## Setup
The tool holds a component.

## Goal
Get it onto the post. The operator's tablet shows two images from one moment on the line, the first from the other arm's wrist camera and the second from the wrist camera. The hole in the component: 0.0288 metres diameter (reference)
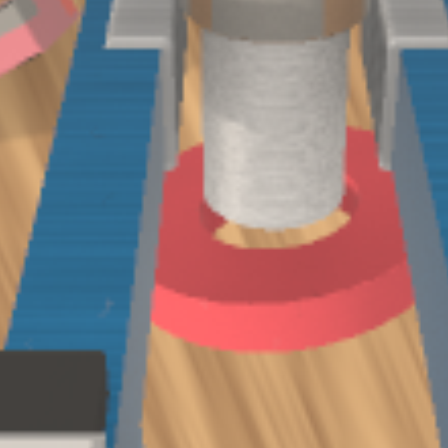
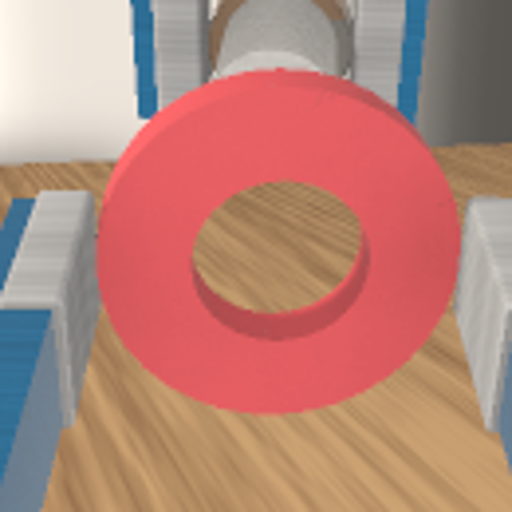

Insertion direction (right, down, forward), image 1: [0.00, -0.92, -0.40]
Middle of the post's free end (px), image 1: [273, 188]
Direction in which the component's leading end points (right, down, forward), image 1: [-0.13, -0.92, -0.37]
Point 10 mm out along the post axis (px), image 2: [270, 136]

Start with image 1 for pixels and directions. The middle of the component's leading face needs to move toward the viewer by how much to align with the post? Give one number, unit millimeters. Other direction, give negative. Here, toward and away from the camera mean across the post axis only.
16.7
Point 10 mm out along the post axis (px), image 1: [272, 240]

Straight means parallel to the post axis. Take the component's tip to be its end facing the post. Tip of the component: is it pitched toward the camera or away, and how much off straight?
Away, 2°
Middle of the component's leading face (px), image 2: [276, 238]
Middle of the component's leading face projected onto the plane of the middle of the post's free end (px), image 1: [279, 135]
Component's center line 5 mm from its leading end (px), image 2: [278, 252]
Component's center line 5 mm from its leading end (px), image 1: [281, 226]
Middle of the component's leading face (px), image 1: [278, 202]

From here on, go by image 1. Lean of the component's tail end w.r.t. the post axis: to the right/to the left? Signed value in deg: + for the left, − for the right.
-7

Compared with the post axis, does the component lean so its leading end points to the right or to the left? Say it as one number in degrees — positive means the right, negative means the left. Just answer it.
-7
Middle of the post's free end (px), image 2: [272, 113]
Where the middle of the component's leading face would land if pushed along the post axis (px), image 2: [279, 201]

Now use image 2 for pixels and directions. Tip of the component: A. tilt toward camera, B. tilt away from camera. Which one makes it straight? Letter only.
A

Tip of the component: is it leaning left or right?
Left.

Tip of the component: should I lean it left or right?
Right.
